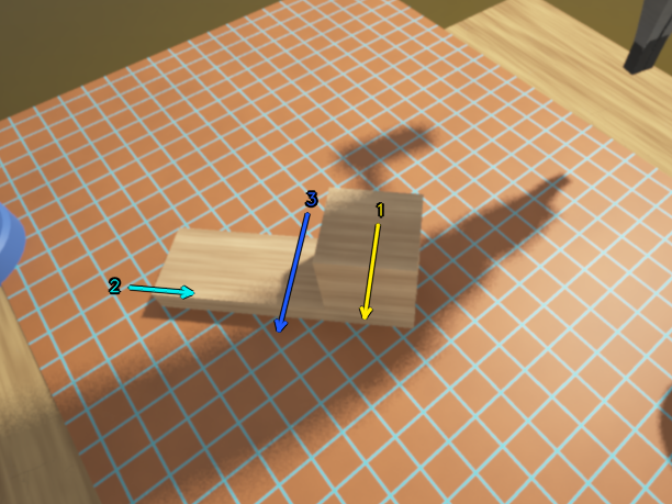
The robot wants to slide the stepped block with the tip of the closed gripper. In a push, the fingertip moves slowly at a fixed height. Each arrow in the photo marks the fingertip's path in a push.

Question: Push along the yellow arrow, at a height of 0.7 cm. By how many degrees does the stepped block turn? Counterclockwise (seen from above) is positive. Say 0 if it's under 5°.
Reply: -38
